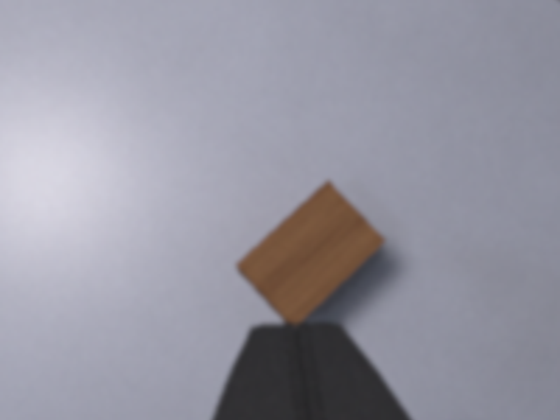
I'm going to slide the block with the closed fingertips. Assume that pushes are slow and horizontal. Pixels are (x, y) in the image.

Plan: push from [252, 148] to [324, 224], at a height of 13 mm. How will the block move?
It slides, and turns clockwise by about 40° (seen from above).
